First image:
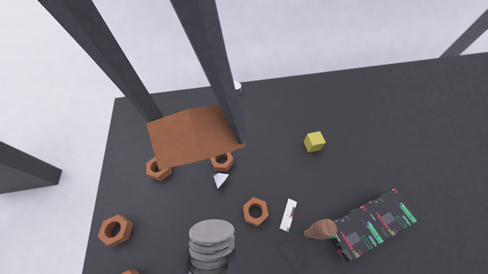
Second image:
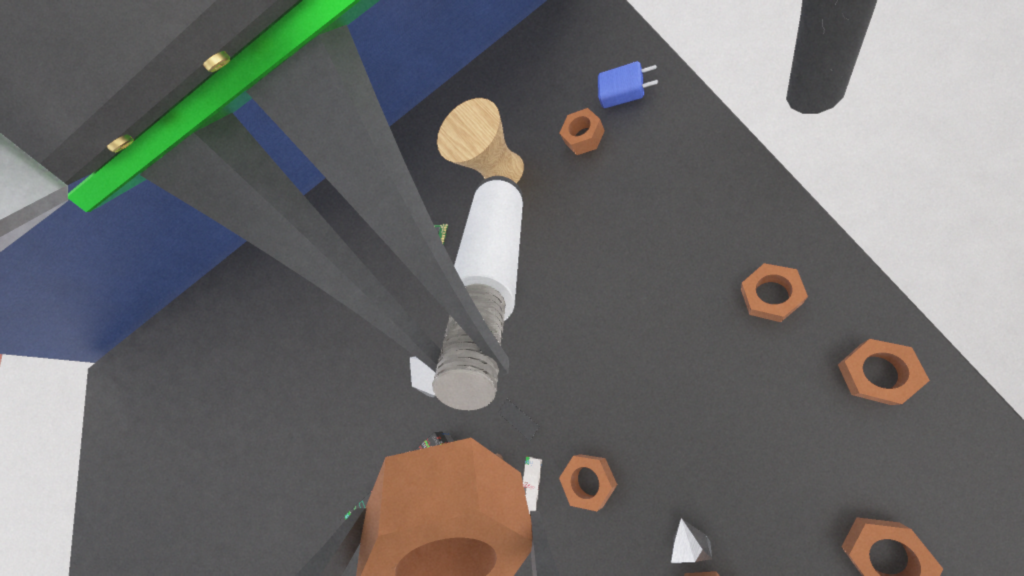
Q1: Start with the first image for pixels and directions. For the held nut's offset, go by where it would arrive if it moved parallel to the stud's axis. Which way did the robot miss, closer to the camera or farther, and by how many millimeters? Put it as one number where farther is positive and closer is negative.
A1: -4.0 mm

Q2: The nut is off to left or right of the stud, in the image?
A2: Left

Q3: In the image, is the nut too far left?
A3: Yes

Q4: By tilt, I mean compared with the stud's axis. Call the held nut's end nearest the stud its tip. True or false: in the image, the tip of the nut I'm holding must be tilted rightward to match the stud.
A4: False

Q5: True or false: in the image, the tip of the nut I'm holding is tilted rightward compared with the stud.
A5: True

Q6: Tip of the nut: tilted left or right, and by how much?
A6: Right by 15°
